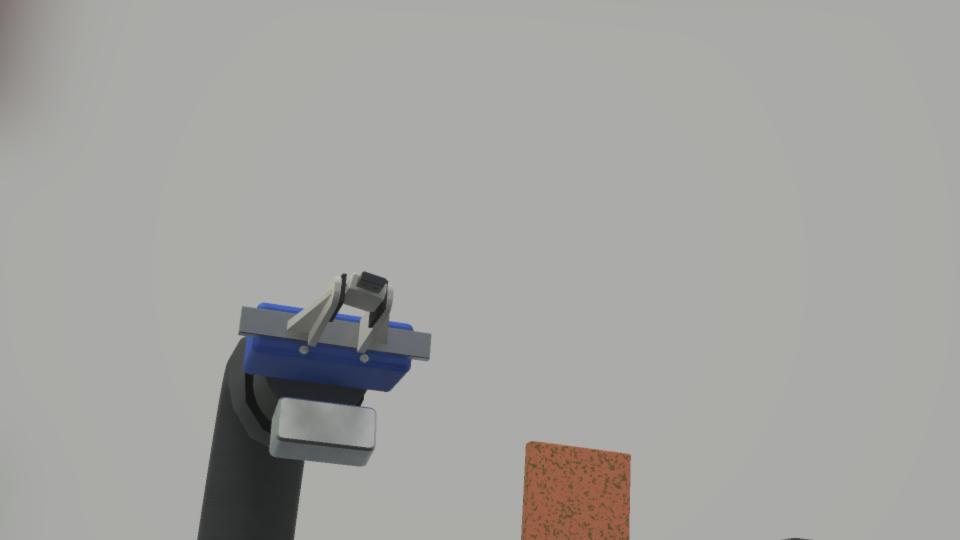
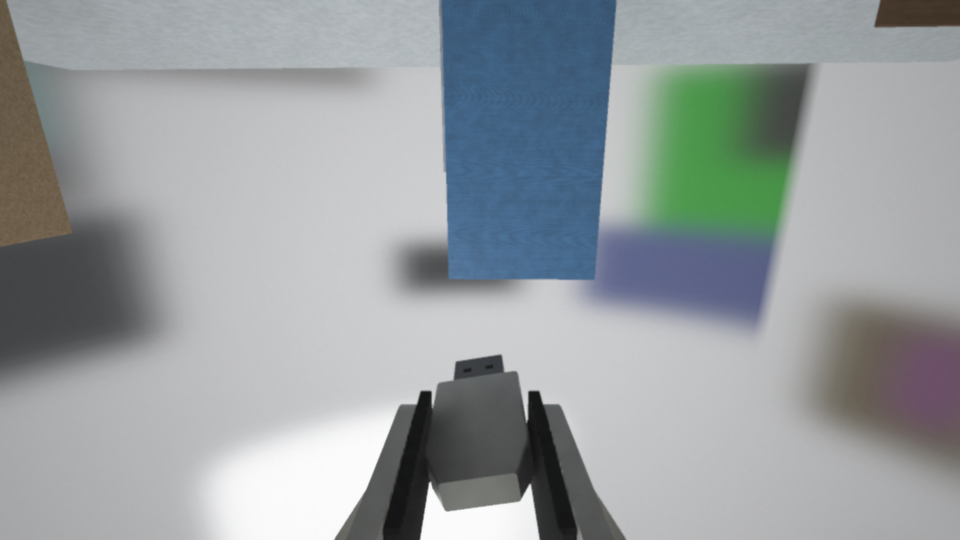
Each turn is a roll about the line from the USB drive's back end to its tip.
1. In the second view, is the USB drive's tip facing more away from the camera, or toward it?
away
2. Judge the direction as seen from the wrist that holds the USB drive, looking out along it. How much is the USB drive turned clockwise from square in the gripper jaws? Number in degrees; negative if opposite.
-10
